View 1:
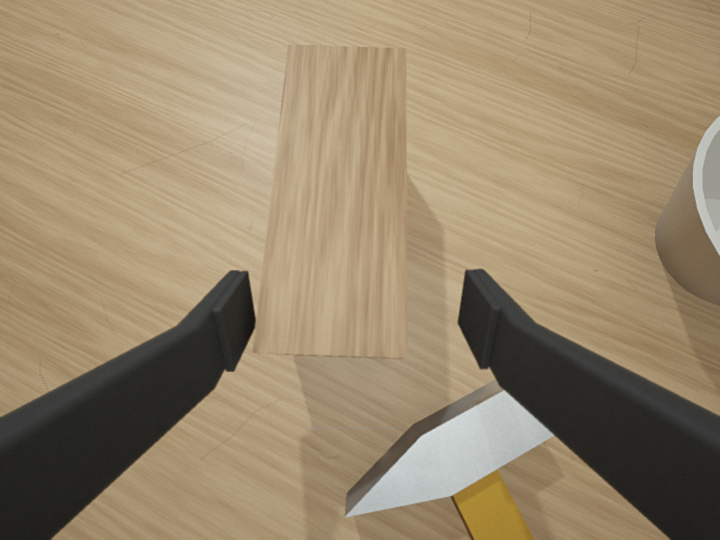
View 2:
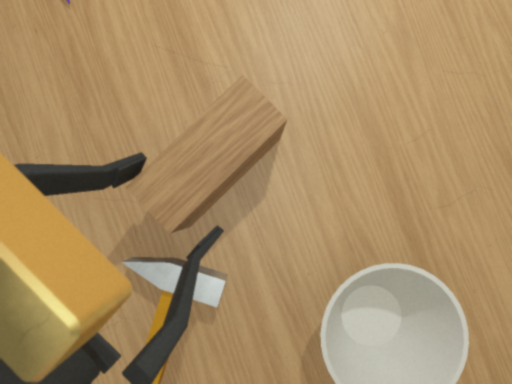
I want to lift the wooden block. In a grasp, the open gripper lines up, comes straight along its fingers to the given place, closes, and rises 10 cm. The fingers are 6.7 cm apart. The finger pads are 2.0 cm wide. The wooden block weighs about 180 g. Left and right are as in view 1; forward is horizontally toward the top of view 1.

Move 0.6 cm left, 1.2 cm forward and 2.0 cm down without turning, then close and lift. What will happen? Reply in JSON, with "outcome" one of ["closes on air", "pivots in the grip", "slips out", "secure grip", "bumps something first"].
{"outcome": "secure grip"}

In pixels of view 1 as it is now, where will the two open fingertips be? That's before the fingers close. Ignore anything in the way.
(255, 276) and (426, 275)
